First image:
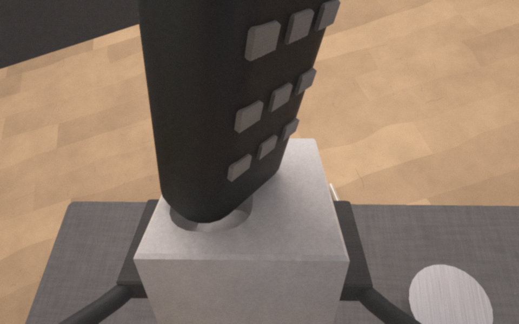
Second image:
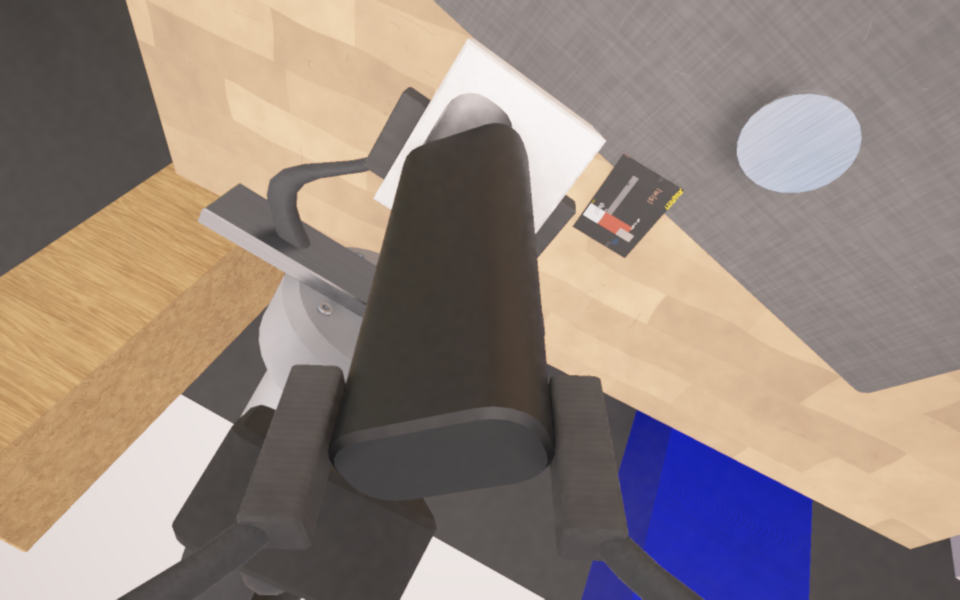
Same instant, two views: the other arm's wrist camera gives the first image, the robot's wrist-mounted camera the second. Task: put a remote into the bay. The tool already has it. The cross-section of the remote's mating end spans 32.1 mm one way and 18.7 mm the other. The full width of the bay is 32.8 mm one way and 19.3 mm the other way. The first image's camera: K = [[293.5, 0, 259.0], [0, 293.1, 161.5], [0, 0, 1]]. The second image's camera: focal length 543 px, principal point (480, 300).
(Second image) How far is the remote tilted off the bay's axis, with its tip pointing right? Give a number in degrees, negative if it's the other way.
-1

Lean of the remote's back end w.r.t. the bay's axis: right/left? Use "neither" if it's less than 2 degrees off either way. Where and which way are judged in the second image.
neither

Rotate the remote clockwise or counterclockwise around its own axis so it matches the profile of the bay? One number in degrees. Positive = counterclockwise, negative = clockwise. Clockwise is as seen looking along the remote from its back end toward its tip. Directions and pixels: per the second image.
+38

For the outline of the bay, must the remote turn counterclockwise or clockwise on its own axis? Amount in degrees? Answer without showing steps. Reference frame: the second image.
counterclockwise, 38 degrees

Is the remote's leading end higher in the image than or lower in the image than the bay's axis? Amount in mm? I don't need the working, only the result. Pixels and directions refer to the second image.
lower, 1 mm

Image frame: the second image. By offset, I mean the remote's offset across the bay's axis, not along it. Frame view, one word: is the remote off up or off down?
down

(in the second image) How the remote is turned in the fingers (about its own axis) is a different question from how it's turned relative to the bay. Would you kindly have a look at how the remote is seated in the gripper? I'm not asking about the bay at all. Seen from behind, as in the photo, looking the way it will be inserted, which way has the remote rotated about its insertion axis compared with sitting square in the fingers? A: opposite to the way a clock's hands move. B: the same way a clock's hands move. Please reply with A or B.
A

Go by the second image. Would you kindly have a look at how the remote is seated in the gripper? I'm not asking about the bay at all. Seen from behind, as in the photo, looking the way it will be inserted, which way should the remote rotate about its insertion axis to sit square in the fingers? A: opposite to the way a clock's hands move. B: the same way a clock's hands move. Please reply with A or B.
B

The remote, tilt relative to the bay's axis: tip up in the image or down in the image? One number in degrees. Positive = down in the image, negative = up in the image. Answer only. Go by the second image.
-16

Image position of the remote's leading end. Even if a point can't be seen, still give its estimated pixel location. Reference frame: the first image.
(224, 173)

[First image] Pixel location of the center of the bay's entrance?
(216, 184)

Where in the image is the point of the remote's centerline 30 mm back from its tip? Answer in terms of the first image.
(238, 66)

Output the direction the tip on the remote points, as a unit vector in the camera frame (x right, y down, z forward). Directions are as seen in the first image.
[-0.17, 0.66, 0.73]

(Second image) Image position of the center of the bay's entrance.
(458, 157)

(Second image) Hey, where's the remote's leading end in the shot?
(465, 165)

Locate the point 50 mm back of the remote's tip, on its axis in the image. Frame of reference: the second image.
(454, 294)

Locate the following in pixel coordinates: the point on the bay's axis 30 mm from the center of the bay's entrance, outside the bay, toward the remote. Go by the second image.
(447, 185)

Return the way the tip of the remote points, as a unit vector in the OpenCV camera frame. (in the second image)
[0.02, -0.67, 0.74]

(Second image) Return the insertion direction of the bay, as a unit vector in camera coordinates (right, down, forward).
[0.05, -0.44, 0.90]

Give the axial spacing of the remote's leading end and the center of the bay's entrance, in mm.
3 mm

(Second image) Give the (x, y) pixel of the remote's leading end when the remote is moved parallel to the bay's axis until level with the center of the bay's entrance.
(466, 162)

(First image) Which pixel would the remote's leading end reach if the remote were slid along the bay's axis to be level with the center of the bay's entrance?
(225, 184)

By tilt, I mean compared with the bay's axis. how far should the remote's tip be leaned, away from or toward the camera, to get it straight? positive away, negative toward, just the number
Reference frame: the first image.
-15°

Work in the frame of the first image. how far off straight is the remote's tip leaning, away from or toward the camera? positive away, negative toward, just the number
+15°

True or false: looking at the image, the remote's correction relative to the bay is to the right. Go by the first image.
False

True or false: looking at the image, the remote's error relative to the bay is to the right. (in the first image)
True
